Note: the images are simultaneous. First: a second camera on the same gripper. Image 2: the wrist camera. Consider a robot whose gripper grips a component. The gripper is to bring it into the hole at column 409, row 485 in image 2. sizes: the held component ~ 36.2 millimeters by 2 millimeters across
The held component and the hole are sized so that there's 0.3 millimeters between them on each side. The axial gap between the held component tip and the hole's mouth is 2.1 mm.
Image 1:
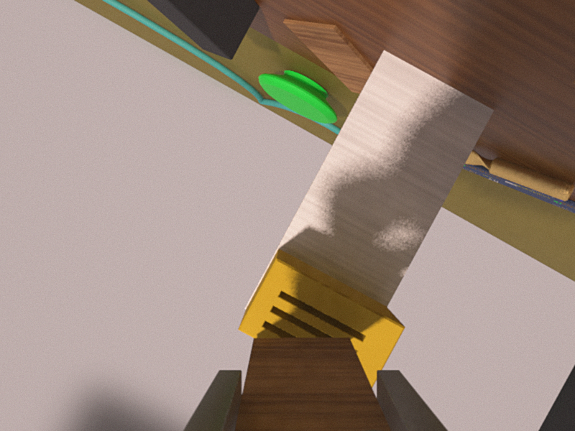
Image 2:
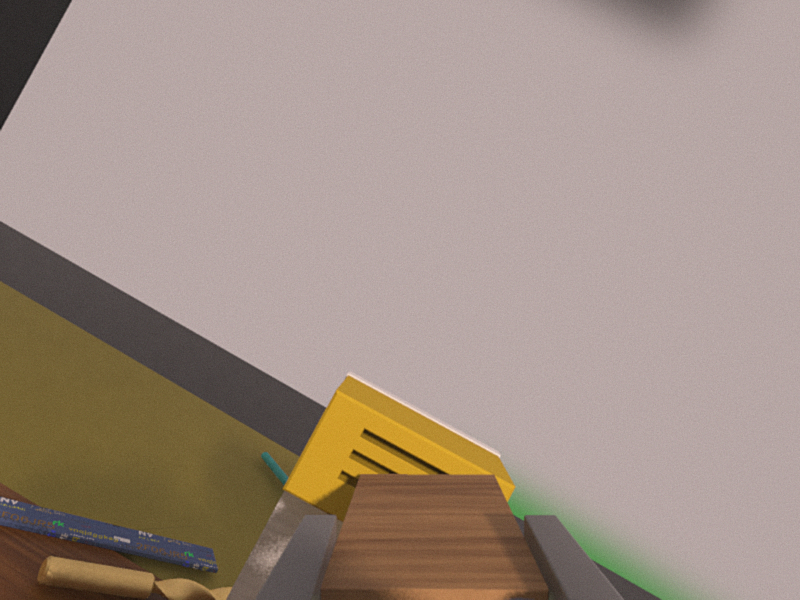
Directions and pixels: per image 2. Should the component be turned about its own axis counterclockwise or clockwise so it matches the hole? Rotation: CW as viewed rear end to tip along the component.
Clockwise

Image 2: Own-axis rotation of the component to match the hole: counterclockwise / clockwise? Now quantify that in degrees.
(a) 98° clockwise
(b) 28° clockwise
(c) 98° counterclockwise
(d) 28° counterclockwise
b

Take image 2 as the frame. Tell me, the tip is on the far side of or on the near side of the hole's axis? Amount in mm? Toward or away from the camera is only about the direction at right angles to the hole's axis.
2.6 mm to the near side

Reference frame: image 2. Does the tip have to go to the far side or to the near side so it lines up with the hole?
Far side

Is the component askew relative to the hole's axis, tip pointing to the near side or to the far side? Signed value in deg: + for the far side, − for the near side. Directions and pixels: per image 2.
1

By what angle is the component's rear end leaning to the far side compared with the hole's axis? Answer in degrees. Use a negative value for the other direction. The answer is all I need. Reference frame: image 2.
-1

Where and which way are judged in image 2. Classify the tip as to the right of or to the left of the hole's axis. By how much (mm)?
4.9 mm right
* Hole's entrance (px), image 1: (314, 331)
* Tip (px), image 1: (301, 340)
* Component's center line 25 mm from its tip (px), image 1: (304, 365)
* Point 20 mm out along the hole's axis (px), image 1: (317, 348)
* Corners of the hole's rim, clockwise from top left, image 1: (273, 305), (358, 350), (354, 356), (270, 311)
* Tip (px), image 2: (427, 477)
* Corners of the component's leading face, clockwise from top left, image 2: (360, 473), (494, 474), (494, 482), (360, 481)
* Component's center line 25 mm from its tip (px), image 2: (429, 506)
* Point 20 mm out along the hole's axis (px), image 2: (409, 510)
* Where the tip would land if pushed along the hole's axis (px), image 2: (427, 475)
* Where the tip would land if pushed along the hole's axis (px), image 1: (301, 338)
